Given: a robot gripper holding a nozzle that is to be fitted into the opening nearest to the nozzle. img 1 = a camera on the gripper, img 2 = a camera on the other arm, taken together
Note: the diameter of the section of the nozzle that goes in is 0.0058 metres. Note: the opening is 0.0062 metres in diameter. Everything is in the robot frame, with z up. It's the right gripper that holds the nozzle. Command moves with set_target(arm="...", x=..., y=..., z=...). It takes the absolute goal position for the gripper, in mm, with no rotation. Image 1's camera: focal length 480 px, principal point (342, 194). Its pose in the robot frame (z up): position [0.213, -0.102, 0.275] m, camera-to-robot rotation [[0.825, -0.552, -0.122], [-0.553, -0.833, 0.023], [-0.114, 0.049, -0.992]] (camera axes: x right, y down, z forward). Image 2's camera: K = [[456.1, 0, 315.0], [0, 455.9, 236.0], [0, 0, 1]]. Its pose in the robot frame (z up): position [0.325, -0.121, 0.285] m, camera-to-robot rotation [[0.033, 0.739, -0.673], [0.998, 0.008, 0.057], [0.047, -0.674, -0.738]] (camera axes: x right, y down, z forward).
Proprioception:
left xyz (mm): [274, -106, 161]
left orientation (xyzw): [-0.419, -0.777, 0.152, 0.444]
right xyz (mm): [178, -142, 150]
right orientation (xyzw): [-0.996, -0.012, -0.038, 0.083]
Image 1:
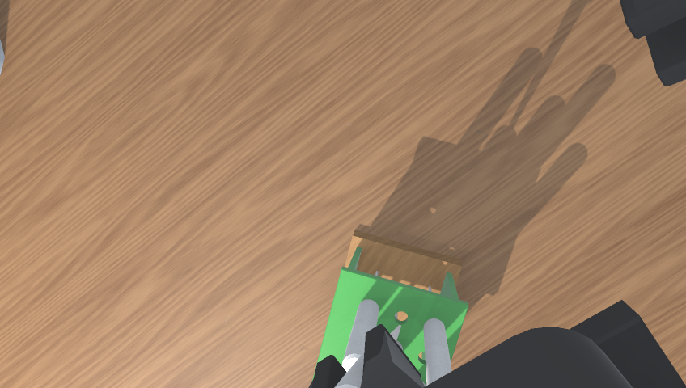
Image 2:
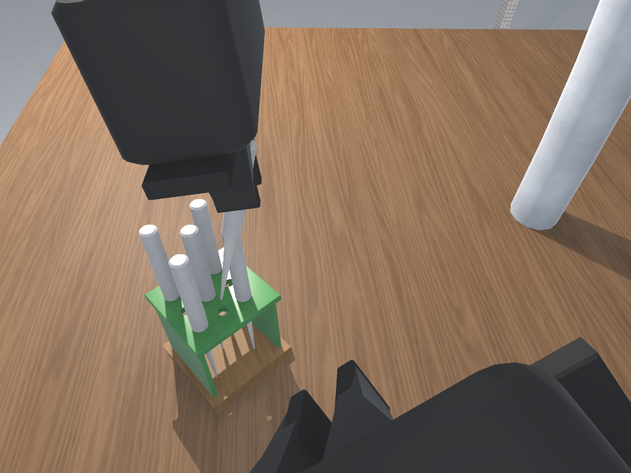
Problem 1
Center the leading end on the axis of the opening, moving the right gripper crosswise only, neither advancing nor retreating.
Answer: set_target(arm="right", x=178, y=-143, z=150)

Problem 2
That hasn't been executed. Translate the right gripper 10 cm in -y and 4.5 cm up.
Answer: set_target(arm="right", x=178, y=-242, z=195)

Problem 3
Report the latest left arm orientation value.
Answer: [-0.419, -0.777, 0.152, 0.444]
